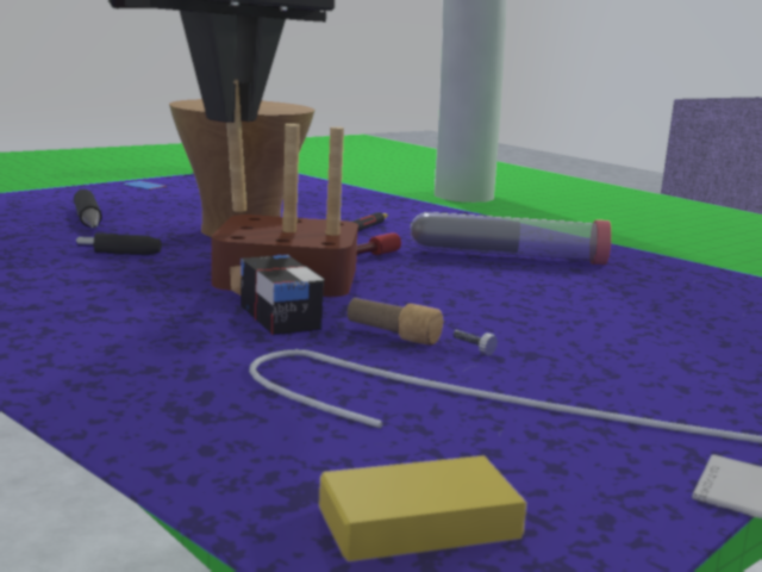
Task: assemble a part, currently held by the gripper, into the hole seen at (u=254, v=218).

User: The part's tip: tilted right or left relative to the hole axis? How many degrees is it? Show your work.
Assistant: Tip at (239, 209)
30 mm back along its center line: (236, 157)
If it were straight, that would be at (240, 156)
The difference has a component of 4.3 px left
At about 1.83 px/mm, that's 4.3 / 1.83 = 2.3 mm
Its rear end leans asin(2.3 / 30) = 4° that way, so its tip points right
Answer: 4° right

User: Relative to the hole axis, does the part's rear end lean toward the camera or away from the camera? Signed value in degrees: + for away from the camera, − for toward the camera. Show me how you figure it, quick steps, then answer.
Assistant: If it were straight, the part would be seen about 78° from end-on
It's seen about 74° from end-on
Its rear end leans 78 - 74 = 4° toward the camera, so its tip points away from the camera
Answer: -4

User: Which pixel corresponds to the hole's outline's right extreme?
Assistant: (261, 219)

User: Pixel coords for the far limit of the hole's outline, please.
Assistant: (254, 217)

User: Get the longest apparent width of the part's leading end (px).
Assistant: 14

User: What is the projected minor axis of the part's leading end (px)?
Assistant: 4

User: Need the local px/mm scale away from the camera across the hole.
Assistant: 0.4

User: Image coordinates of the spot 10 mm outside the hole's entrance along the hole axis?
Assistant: (254, 201)

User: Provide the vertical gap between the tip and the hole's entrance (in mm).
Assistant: 6.7

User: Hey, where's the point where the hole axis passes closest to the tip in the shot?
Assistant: (254, 207)

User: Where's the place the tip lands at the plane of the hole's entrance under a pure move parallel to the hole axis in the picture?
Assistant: (239, 221)
